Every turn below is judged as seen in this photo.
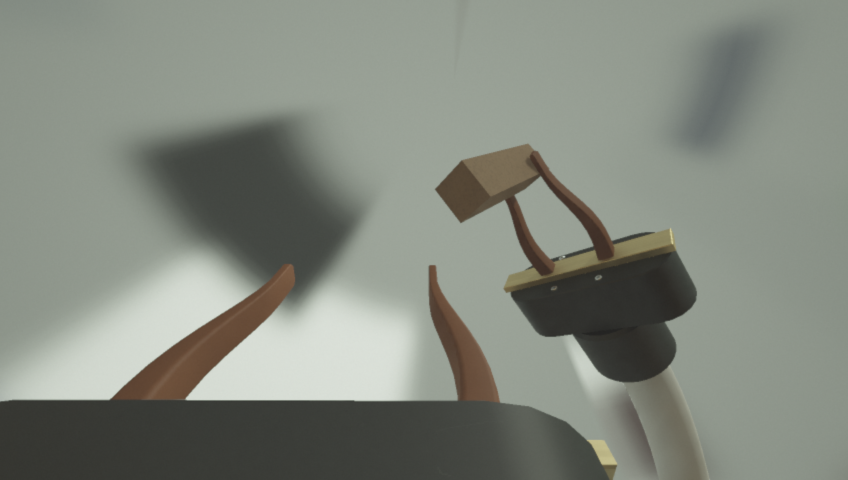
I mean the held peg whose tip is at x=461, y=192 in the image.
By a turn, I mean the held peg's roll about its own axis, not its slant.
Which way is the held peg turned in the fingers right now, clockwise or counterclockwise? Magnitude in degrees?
Counterclockwise, 14 degrees
